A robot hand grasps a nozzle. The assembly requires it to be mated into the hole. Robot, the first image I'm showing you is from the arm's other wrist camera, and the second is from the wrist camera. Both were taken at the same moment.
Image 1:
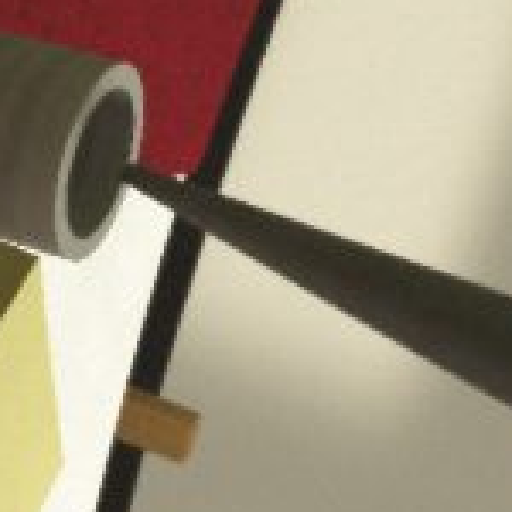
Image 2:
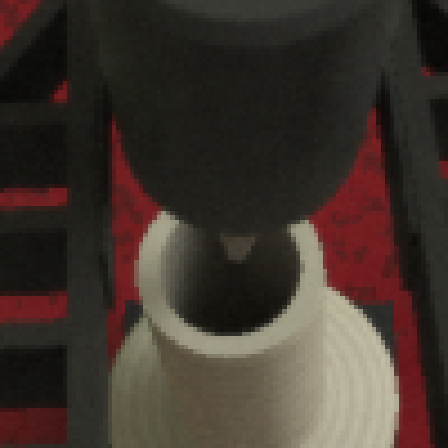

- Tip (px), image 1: (127, 172)
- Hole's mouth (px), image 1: (101, 163)
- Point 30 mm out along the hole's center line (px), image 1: (387, 245)
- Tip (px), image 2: (237, 251)
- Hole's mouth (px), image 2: (229, 268)
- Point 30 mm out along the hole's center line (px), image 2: (211, 154)
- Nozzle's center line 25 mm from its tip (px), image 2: (239, 195)
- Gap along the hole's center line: 2.4 mm
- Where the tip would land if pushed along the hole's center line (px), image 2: (238, 259)
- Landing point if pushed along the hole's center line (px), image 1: (105, 165)
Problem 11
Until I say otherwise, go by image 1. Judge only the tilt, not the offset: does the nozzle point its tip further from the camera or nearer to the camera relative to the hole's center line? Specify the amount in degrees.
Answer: 5° further
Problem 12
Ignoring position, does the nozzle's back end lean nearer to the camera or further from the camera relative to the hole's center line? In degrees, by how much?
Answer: 5° nearer
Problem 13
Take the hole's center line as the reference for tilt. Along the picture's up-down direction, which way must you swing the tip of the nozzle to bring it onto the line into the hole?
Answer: Downward
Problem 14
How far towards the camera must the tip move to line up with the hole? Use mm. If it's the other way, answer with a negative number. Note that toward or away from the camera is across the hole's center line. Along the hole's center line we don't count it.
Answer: +1.4
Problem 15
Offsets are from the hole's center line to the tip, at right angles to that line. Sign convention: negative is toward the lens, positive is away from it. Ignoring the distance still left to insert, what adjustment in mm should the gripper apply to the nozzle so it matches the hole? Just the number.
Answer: -1.4
